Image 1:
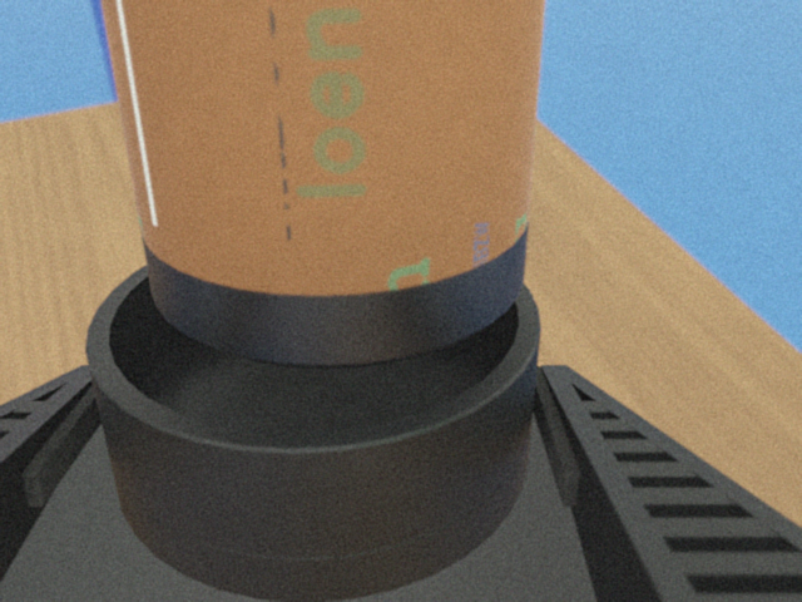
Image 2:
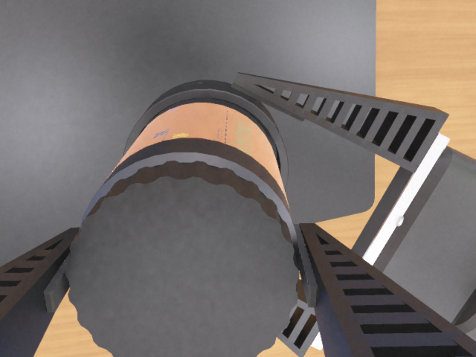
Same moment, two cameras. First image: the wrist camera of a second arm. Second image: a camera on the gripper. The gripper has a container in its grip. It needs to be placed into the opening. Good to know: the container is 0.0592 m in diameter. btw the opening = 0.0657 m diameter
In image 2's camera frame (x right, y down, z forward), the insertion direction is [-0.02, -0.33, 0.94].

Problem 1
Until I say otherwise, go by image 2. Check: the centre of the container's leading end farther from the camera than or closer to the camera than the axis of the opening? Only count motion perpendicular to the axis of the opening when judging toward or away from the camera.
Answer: closer

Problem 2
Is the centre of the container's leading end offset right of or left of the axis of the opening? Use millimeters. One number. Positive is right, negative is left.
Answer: -0.6

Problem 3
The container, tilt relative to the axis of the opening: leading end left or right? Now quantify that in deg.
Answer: right, 1 degree

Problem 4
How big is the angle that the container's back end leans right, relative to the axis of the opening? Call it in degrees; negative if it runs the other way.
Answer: -1
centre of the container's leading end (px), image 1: [340, 275]
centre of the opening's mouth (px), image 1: [317, 306]
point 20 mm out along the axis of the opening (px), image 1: [311, 192]
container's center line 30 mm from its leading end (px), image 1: [332, 91]
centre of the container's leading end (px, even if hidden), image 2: [205, 166]
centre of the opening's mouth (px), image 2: [205, 172]
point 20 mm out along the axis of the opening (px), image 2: [203, 188]
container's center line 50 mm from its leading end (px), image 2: [196, 213]
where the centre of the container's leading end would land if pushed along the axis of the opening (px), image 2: [205, 163]
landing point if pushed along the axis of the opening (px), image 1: [341, 301]

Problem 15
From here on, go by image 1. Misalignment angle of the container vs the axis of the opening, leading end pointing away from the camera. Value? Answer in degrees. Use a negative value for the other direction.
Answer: -1

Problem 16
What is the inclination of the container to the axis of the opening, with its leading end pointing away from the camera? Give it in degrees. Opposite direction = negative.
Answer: -1
